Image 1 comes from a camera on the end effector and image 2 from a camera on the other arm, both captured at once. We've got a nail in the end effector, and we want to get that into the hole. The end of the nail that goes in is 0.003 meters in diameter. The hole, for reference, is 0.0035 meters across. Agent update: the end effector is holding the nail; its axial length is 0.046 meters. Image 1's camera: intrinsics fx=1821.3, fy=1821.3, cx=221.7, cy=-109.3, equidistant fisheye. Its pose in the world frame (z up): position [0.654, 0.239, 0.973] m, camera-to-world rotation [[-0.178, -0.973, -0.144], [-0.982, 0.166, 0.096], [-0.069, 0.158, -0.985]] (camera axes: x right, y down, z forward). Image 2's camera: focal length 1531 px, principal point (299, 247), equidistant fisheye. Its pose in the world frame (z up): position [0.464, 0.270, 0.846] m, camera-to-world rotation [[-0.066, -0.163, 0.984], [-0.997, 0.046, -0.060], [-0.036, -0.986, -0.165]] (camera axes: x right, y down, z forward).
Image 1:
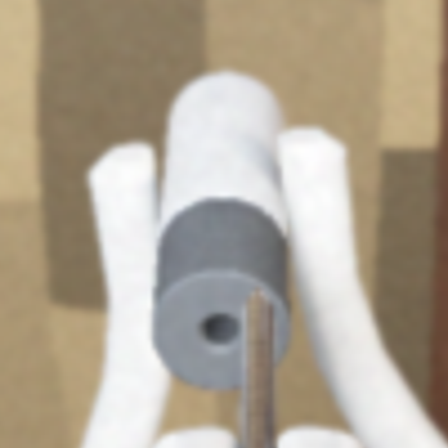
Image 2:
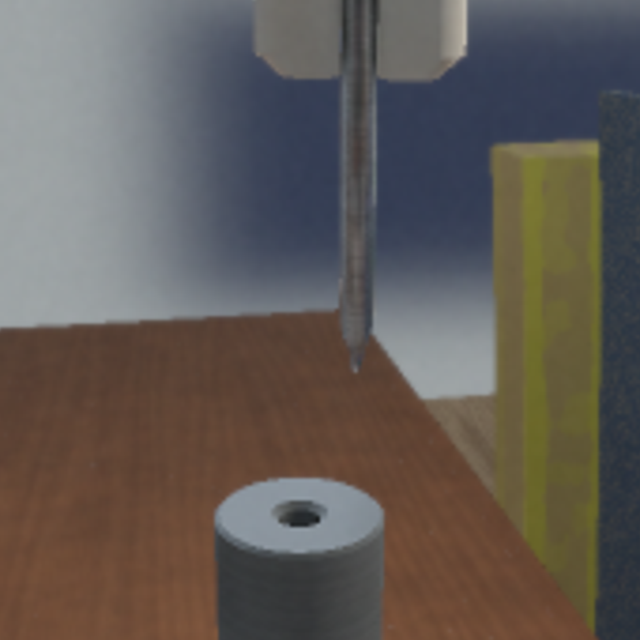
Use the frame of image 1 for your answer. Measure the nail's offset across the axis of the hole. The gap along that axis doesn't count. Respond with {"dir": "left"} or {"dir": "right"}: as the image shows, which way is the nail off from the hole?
{"dir": "right"}
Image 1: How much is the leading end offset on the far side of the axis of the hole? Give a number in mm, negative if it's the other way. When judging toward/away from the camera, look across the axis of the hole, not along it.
-10.4
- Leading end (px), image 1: (258, 288)
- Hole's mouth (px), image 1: (220, 333)
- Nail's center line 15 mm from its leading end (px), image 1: (258, 372)
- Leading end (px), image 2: (355, 371)
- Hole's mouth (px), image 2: (299, 513)
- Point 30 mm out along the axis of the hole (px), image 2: (299, 165)
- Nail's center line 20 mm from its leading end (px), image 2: (358, 148)
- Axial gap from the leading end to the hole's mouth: 8.8 mm
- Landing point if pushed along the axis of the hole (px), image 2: (354, 461)
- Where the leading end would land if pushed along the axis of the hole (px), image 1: (257, 244)
